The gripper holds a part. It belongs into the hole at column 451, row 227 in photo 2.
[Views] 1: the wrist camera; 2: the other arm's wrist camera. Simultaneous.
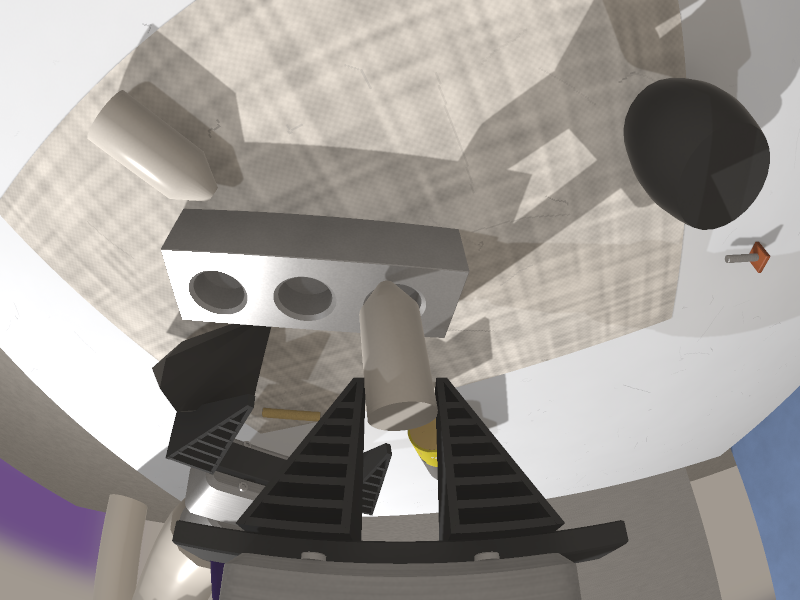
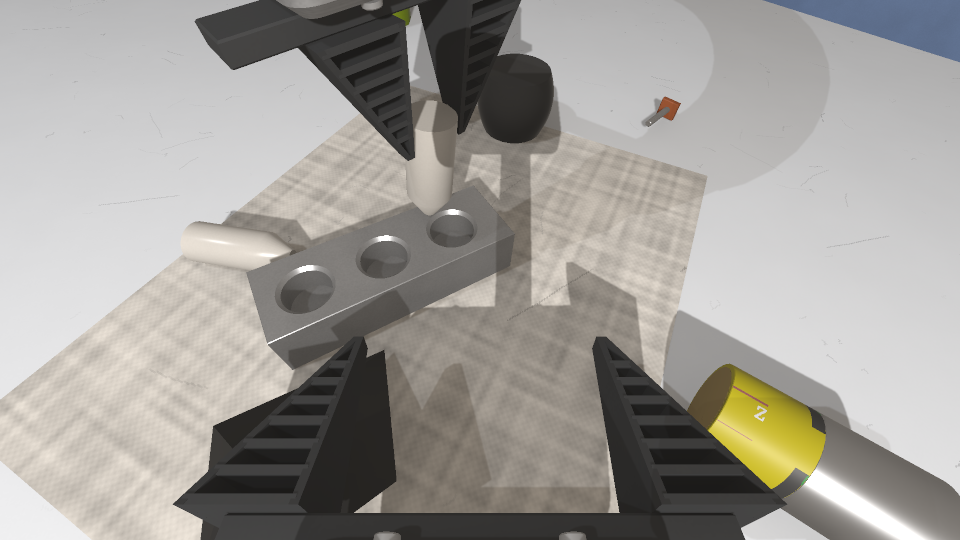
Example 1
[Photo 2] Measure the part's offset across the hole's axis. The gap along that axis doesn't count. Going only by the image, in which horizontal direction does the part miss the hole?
Leftward
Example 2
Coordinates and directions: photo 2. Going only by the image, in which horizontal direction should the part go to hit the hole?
Rightward
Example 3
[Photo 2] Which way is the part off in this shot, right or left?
It's off to the left.
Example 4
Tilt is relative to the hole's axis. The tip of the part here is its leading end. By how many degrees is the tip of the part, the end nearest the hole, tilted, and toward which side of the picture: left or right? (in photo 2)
5° to the left
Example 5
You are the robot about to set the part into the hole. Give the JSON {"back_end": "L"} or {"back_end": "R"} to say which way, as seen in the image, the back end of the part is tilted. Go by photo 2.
{"back_end": "R"}
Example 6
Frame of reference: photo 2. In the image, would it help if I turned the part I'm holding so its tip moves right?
Yes
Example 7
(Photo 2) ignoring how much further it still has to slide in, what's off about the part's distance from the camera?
it's too far
